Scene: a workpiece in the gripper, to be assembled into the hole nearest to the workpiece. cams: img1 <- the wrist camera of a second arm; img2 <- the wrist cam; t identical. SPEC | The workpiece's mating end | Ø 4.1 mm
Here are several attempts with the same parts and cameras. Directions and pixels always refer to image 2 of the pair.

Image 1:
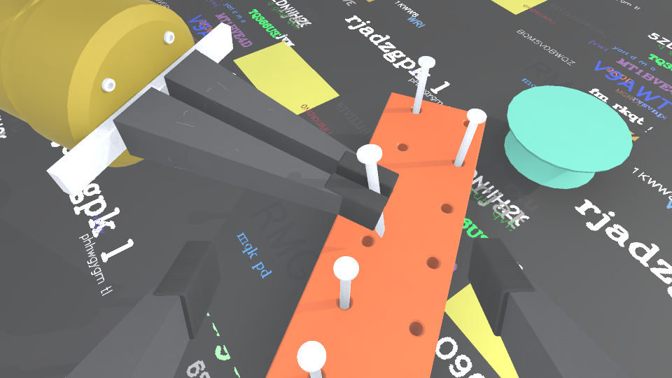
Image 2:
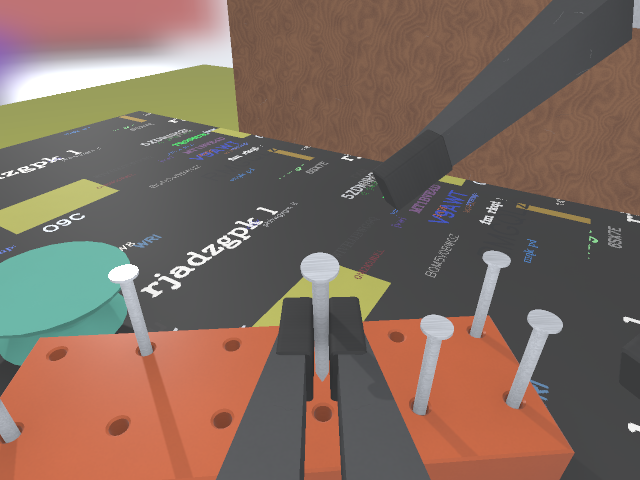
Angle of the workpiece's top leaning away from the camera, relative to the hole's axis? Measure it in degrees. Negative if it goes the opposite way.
-11

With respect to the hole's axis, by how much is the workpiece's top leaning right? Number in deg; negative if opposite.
-1

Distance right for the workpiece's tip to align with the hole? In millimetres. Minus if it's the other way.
0.4

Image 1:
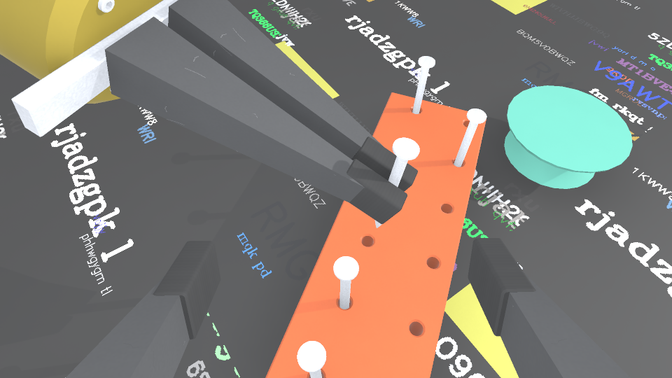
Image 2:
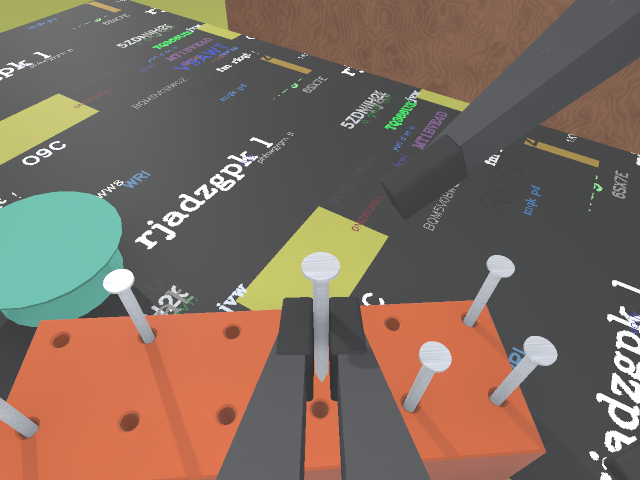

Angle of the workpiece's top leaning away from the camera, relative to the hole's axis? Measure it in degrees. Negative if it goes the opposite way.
5

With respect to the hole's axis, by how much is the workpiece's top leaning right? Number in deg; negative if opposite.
-3

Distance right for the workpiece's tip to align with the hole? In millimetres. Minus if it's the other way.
0.5
